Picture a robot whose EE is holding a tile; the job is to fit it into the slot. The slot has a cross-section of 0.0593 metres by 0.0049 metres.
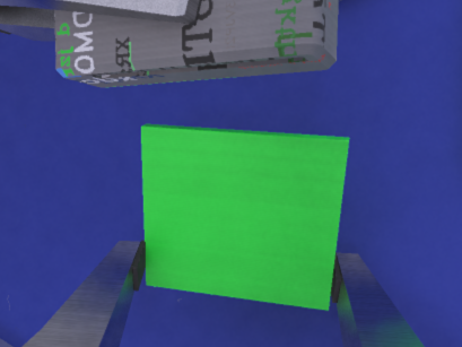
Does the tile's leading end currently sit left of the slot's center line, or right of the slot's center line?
Right
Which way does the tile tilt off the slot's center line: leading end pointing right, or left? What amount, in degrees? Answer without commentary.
1° right
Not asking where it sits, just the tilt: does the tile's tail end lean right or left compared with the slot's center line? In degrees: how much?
1° left
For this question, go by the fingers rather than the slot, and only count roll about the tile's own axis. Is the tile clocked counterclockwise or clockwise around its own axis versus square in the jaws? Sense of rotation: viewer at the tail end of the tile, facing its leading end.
Counterclockwise
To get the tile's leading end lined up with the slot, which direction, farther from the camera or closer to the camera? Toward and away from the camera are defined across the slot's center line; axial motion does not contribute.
Closer
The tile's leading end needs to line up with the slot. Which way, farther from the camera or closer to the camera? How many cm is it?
1.1 cm closer
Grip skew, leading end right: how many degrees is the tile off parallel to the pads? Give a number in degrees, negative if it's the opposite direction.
-1
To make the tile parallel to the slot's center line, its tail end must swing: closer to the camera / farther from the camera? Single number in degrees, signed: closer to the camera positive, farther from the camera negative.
16
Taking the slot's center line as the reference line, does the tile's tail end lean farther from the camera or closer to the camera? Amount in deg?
16° farther
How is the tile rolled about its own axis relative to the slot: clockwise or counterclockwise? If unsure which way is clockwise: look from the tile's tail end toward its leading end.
Clockwise
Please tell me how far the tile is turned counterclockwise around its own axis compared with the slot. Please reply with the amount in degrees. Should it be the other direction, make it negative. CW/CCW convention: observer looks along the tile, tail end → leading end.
-10
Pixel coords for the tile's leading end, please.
(241, 131)
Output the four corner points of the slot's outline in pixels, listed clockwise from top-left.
(91, 76), (303, 56), (308, 61), (101, 79)
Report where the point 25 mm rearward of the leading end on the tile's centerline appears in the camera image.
(238, 216)
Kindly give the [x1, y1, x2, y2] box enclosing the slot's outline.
[91, 56, 308, 79]
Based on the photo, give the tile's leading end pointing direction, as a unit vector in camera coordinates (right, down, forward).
[0.02, -0.91, -0.41]
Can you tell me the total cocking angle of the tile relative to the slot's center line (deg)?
16
